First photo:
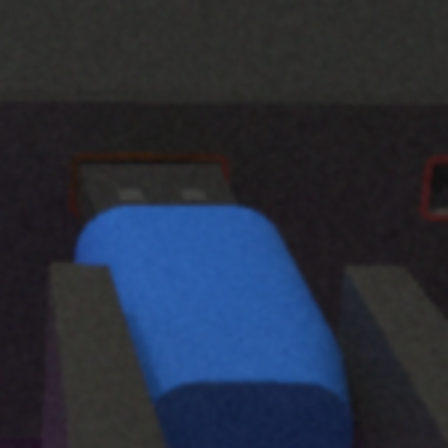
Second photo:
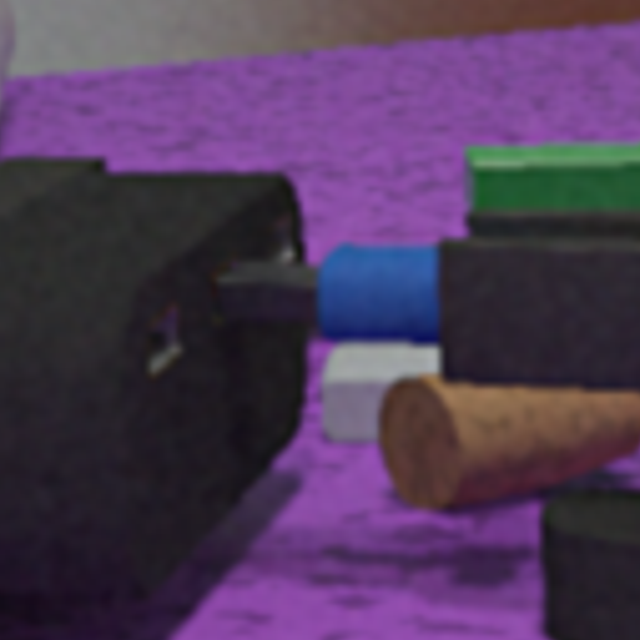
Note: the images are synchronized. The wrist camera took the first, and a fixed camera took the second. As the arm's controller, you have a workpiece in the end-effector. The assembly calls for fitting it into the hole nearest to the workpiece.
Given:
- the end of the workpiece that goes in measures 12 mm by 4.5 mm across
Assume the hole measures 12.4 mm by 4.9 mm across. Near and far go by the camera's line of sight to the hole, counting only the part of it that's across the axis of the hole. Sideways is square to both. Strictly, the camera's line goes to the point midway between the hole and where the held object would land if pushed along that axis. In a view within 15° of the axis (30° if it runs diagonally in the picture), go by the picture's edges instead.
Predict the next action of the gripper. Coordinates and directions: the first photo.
It's lined up and straight, so push it straight in.
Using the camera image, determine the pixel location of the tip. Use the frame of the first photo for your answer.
(147,186)
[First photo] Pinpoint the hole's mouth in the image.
(148,185)
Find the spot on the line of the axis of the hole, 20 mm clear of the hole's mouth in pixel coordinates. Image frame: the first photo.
(200,315)
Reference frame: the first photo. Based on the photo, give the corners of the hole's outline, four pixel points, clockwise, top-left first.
(77,159), (221,160), (218,211), (75,210)
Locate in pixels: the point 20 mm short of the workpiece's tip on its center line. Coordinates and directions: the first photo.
(199,317)
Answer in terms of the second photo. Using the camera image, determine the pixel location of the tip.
(227,289)
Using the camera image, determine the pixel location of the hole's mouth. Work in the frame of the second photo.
(226,289)
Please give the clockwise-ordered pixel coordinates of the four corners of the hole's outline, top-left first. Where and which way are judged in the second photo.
(213,278), (237,259), (238,300), (215,320)
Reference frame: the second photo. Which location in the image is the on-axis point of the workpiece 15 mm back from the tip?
(357,293)
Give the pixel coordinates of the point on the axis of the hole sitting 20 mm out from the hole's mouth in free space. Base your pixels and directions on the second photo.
(399,293)
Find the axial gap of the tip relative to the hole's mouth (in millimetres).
0.2
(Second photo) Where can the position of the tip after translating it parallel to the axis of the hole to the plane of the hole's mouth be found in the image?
(226,289)
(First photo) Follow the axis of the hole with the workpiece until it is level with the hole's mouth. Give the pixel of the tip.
(147,185)
